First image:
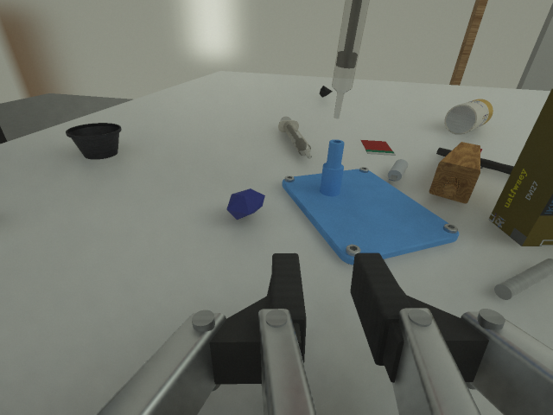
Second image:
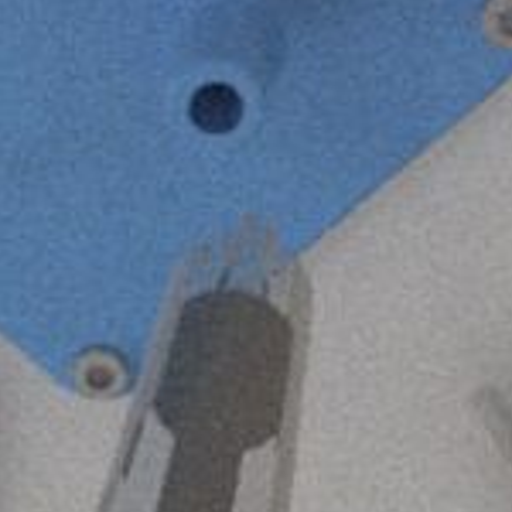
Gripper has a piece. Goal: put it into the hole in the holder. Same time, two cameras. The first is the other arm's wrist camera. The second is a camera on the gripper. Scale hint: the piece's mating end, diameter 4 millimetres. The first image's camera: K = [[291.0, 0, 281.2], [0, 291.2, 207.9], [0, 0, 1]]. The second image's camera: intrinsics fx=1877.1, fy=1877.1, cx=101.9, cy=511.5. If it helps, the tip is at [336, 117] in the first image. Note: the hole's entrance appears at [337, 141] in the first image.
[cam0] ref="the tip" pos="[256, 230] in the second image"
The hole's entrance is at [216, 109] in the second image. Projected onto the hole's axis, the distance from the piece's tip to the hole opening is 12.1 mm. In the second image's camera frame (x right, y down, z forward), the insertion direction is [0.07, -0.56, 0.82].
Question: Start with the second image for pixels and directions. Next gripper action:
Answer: Swing the piece's tail end 4° right and 8° away from the camera, pivoting on its tip. Shift the piece 4 mm left and 6 mm toward the camera. Then push it straight in.
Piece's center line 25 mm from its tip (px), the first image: [344, 72]
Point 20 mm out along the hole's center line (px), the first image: [342, 106]
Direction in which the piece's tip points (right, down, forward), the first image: [-0.05, 0.77, 0.63]
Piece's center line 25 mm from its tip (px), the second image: [232, 338]
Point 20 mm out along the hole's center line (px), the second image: [211, 206]
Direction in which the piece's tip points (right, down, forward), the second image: [0.14, -0.45, 0.88]
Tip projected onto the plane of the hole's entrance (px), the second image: [256, 171]
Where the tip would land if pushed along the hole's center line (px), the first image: [333, 137]
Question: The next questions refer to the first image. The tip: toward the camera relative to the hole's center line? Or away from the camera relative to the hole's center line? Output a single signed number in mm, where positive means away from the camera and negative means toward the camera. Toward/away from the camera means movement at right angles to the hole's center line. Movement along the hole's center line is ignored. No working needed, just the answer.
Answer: +7
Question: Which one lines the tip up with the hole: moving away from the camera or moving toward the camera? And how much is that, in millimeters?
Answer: 7 mm toward
